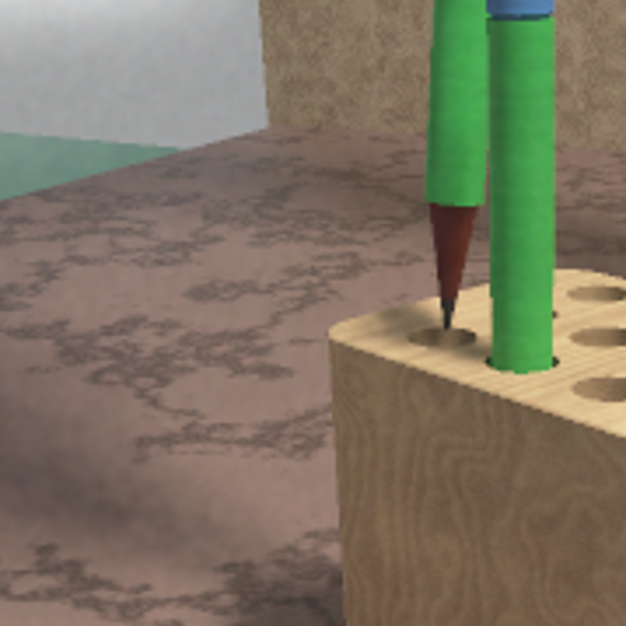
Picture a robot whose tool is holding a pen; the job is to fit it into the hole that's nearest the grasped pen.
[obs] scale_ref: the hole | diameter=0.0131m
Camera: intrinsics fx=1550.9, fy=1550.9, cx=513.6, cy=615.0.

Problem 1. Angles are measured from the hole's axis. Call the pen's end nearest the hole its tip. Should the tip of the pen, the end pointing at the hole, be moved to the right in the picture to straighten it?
Yes
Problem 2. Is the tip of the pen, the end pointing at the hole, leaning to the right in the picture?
No
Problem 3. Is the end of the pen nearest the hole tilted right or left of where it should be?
left
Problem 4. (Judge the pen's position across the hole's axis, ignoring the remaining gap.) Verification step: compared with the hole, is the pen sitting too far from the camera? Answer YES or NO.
YES
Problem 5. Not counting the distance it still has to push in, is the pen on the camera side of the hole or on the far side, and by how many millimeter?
On the far side, 4.4 mm.
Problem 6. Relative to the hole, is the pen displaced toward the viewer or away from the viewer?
Away from the viewer
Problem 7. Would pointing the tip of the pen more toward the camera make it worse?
Yes
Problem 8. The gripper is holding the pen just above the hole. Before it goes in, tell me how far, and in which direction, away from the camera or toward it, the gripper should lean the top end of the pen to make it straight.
3.8 degrees, toward the camera
